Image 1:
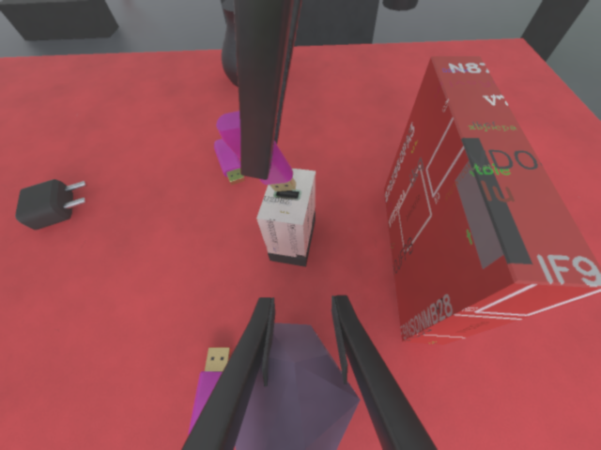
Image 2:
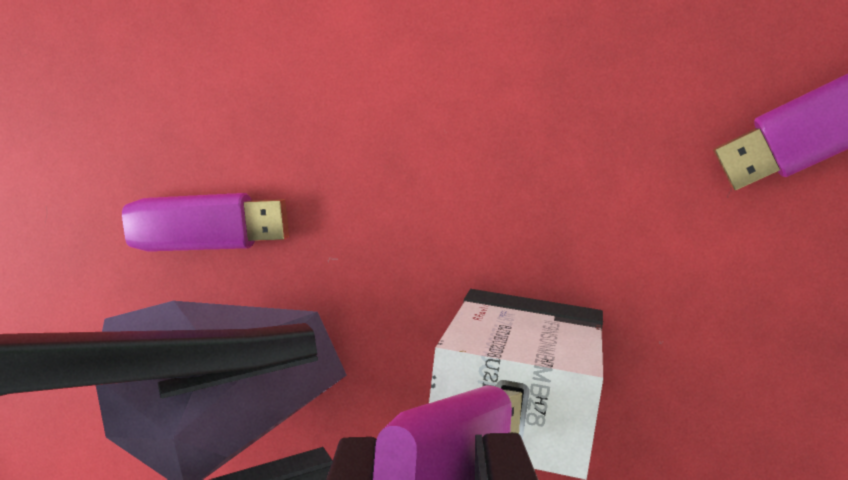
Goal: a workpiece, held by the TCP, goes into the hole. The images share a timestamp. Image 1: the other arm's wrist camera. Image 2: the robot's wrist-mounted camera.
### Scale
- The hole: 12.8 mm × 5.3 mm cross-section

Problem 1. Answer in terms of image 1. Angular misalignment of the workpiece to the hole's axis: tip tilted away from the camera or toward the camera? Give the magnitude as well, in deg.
Away, 11 deg

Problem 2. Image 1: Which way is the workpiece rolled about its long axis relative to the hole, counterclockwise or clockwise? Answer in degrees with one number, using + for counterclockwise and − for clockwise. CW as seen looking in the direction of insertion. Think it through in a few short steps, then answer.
Across its tip, its midline runs from (275, 188) to (296, 186)
Matched to the hole, that would run from (275, 186) to (296, 187)
So it's rolled about 6° counterclockwise
Final answer: 6

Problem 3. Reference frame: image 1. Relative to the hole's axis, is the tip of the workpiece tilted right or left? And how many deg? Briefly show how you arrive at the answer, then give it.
Tip at (285, 187)
50 mm back along its center line: (238, 126)
If it were straight, that would be at (273, 99)
The difference has a component of 37.6 px left
At about 2.73 px/mm, that's 37.6 / 2.73 = 13.8 mm
Its tail end leans asin(13.8 / 50) = 16° that way, so its tip points right
Final answer: Right, 16 deg

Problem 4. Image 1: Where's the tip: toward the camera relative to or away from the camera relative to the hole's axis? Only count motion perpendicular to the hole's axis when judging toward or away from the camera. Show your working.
Image 1: tip at (285, 187), hole at (287, 193)
Image 2: tip at (510, 418), hole at (509, 412)
Let g be the gap along the axis, d the offset away from image 1's camera, and s the offset to the right in image 1
s ≈ -0.6 mm
In image 1 it looks 3.7 mm out along the axis: 0.63 g + 0.77 d = 3.7
In image 2 it looks 0.6 mm across the axis (right is positive): 0.9 d + 0.43 s = 0.6
Solving: g = 4.7 mm, d = 1.0 mm
Final answer: Away

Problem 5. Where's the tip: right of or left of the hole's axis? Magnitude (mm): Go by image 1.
Left, 0.6 mm
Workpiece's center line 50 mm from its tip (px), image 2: (403, 467)
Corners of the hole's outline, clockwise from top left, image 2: (501, 384), (524, 388), (517, 440), (494, 436)
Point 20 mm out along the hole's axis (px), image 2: (498, 453)
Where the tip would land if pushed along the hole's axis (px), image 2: (512, 409)
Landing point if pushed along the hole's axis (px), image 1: (286, 192)
